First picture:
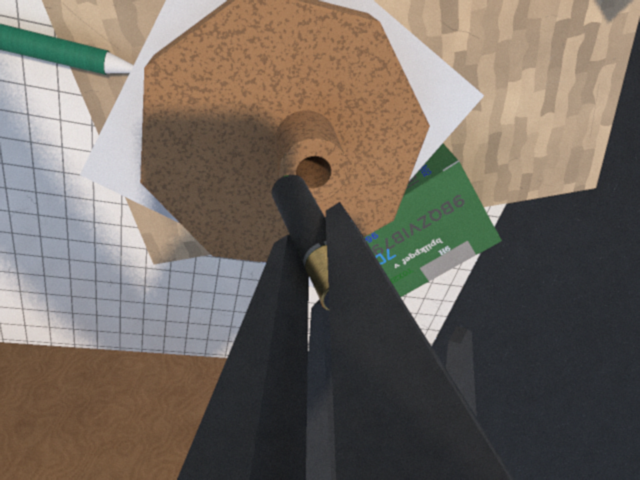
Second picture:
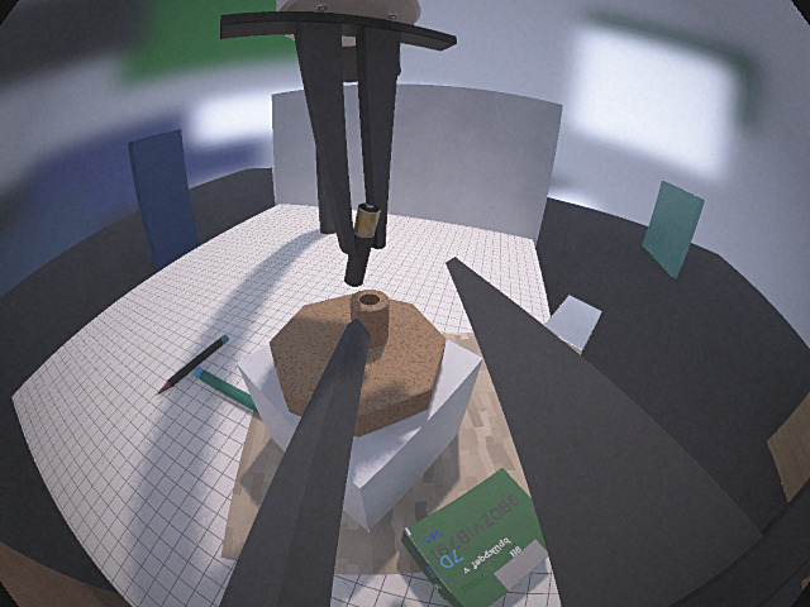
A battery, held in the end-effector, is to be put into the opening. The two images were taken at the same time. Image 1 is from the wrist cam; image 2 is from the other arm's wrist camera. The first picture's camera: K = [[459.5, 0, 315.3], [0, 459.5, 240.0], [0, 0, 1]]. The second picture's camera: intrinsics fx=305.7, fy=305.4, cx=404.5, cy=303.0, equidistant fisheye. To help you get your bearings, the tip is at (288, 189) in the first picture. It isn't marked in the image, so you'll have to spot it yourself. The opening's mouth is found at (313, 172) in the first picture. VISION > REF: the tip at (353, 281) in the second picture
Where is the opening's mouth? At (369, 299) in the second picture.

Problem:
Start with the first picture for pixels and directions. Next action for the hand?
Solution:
Tilt the battery's back end 11 degrees left and 9 degrees to the near side, pivoting on its tip. Move the battery 8.5 mm right and 1.7 mm to the far side. Then push it straight in.
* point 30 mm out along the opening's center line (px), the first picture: (326, 223)
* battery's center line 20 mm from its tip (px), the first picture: (310, 231)
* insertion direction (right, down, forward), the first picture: [-0.12, -0.56, 0.82]
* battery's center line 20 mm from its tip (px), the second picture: (359, 250)
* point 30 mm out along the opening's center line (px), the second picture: (369, 249)
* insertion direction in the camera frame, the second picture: [-0.05, 0.82, 0.56]
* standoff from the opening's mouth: 10.8 mm
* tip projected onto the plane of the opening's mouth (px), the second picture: (354, 298)
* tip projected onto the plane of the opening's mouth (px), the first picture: (286, 172)
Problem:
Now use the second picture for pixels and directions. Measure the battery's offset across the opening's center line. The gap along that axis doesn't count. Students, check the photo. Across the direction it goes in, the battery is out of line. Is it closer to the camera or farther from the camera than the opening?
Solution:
Farther
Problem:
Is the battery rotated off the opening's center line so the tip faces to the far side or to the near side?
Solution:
far side
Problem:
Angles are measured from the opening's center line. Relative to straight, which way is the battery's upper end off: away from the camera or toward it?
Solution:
Its upper end is off toward the camera.
